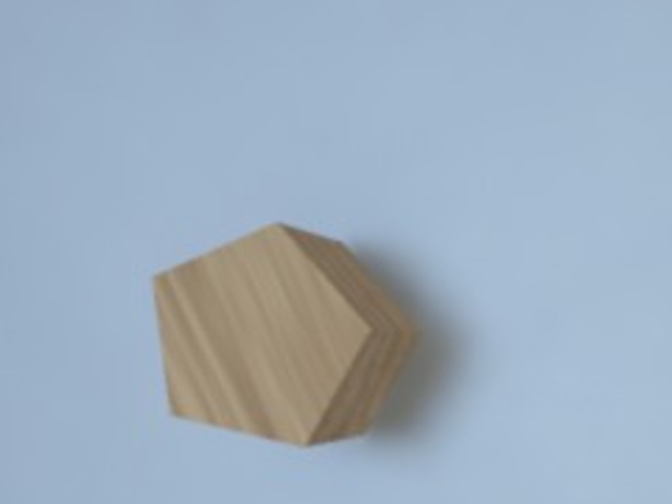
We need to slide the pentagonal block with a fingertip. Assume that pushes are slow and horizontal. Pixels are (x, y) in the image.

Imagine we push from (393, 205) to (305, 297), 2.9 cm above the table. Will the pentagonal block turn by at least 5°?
No.
